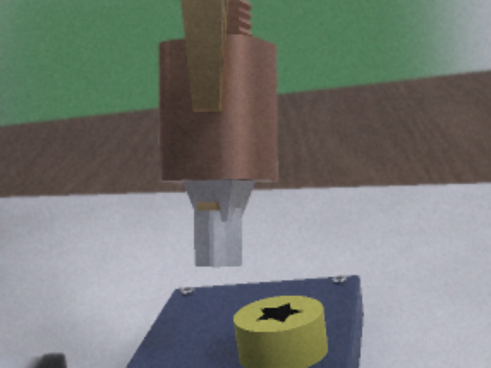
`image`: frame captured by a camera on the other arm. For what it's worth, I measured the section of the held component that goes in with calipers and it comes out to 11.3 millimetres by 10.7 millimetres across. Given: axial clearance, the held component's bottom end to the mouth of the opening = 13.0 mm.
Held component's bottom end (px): (220, 266)
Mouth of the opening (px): (278, 313)
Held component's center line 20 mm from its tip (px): (219, 180)
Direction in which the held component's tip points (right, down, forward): [0.01, 1.00, -0.01]
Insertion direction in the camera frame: [0.10, 0.95, 0.28]
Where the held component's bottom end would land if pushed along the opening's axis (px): (227, 317)

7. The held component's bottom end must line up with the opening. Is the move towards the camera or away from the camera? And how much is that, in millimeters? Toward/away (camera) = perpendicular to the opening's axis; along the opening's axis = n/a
2 mm towards

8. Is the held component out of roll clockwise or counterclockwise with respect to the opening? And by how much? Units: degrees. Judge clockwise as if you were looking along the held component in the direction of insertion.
19.7° clockwise

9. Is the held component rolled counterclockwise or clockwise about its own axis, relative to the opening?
Clockwise

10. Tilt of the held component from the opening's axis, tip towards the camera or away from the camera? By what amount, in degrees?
16.3° towards

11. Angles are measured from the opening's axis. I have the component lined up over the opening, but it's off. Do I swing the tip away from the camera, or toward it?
Away from the camera.

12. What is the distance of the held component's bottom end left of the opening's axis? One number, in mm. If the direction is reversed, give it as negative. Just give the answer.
12

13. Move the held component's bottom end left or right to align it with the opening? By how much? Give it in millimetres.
12 mm right

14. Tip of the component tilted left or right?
Left

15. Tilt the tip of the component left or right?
Right
